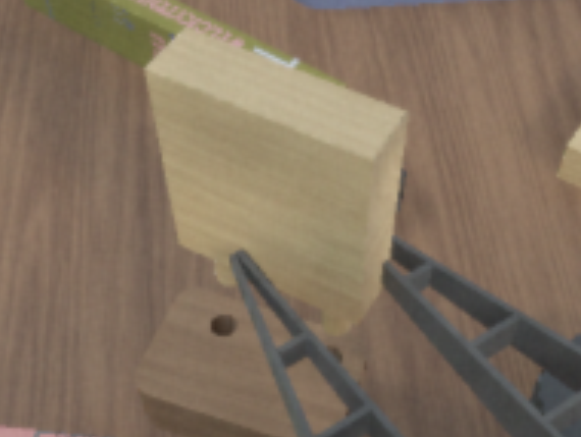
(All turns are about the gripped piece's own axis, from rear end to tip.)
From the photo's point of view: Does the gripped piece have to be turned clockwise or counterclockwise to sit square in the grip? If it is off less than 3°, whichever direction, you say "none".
Clockwise

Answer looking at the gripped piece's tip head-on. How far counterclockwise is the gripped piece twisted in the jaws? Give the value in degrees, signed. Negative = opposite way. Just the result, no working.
-26.3

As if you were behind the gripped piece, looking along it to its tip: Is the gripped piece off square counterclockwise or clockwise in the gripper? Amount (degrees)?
Counterclockwise, 26.3°

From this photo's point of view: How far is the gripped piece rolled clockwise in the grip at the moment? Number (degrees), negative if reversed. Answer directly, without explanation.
-26.3
